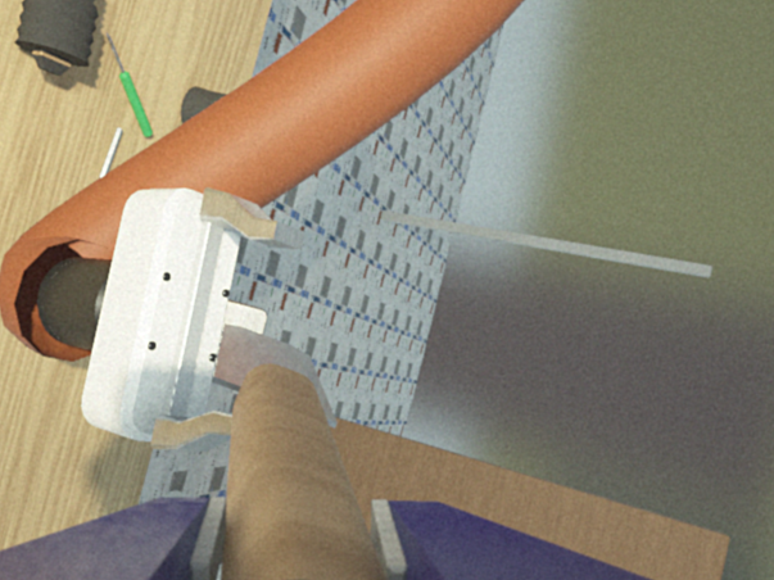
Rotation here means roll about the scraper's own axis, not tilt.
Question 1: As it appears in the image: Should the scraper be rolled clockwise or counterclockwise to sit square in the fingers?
Counterclockwise
